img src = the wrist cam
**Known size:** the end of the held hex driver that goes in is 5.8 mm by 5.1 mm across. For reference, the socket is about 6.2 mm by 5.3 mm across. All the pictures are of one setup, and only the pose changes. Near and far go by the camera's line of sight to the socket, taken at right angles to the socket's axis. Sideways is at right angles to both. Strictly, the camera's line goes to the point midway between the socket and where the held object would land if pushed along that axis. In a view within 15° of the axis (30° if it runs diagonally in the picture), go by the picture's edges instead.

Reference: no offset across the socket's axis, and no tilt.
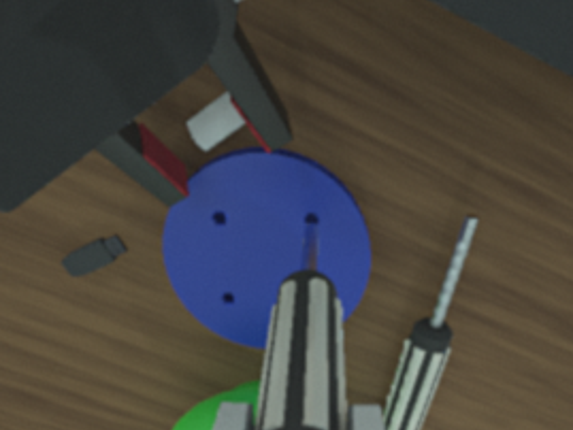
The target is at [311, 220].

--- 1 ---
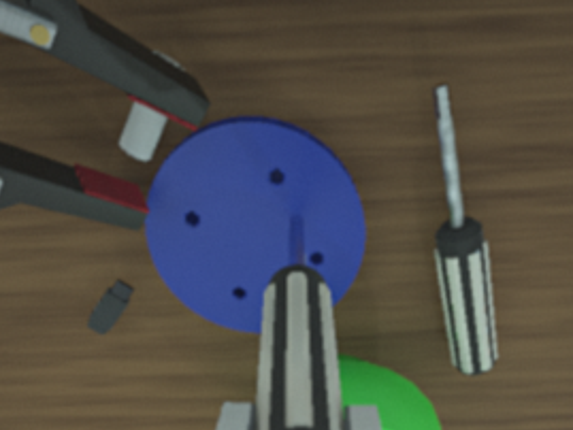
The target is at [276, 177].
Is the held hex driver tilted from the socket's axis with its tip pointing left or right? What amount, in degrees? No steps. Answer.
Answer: Right, 1°

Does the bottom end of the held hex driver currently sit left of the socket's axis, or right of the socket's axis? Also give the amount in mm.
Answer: Right, 7.5 mm
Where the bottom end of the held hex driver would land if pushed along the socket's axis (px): [296, 215]

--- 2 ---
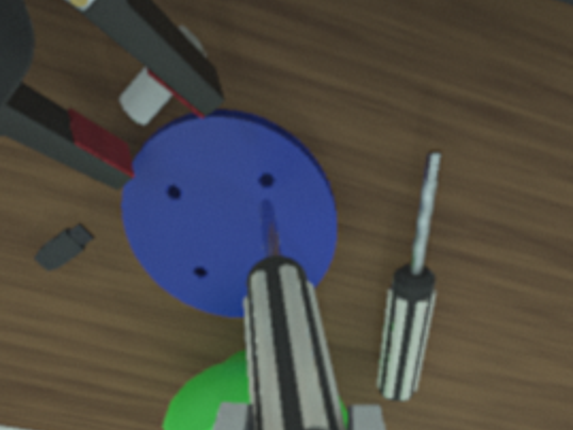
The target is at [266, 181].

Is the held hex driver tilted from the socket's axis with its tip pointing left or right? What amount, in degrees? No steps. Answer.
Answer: Left, 7°

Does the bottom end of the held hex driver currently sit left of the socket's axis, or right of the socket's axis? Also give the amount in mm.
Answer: Right, 1.1 mm
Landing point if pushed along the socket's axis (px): [268, 191]

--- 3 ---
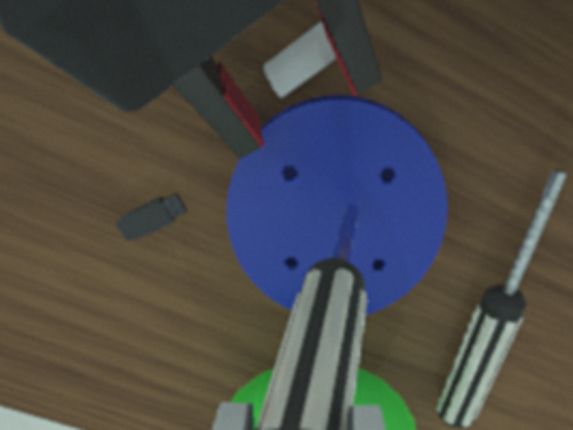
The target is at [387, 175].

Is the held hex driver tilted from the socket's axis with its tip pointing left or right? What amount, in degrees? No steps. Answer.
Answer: Right, 8°

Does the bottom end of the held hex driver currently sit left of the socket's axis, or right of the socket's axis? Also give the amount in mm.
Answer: Left, 15.7 mm
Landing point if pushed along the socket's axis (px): [350, 201]

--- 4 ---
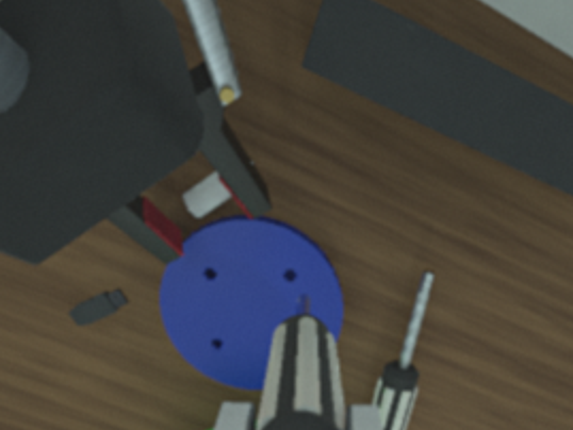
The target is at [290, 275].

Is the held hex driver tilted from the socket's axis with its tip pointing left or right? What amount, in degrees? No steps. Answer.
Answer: 0°

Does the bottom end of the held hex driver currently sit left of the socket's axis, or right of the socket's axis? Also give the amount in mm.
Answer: Right, 7.1 mm
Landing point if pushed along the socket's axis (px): [305, 276]

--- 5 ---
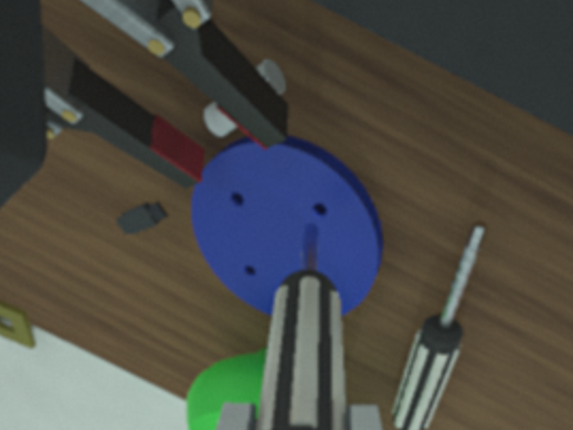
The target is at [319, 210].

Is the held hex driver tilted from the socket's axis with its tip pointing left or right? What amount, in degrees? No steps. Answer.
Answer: Left, 11°

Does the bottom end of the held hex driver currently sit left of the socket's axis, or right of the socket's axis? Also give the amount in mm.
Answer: Right, 1.0 mm
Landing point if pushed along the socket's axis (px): [323, 209]

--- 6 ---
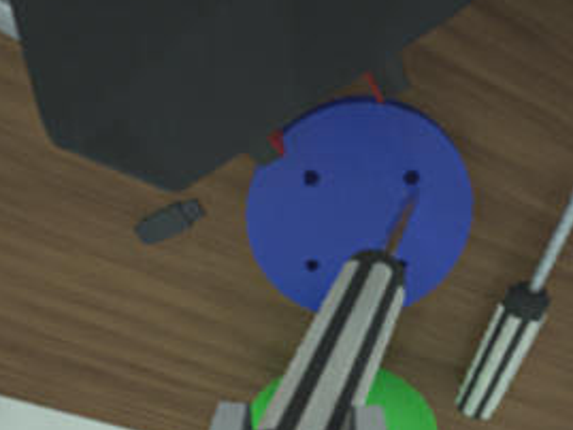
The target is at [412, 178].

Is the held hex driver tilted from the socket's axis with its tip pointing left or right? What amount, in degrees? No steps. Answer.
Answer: Right, 18°

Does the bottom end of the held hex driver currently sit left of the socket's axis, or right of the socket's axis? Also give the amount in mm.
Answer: Left, 0.7 mm
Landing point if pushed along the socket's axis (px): [411, 182]
